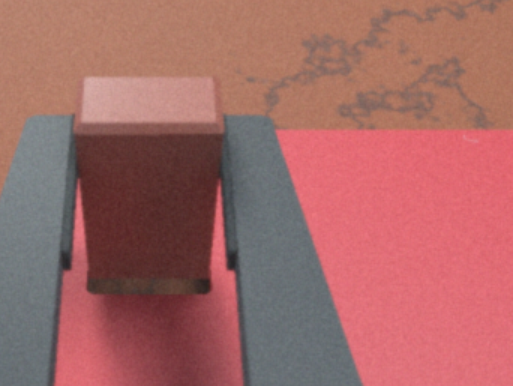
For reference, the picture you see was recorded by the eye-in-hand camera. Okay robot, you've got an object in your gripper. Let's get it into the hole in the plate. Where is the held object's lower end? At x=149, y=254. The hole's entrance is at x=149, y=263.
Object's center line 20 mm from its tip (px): x=149, y=173
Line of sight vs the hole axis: 32°
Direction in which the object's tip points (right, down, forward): [0.00, 0.69, 0.72]
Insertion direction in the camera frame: [0.00, 0.69, 0.72]
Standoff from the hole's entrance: 2.7 mm
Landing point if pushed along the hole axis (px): x=149, y=264
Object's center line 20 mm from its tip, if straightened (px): x=149, y=173
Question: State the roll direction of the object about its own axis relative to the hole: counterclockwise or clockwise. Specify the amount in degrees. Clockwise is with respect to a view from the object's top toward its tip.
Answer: 0°
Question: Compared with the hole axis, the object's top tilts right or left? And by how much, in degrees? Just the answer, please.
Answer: 0°
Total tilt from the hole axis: 0°
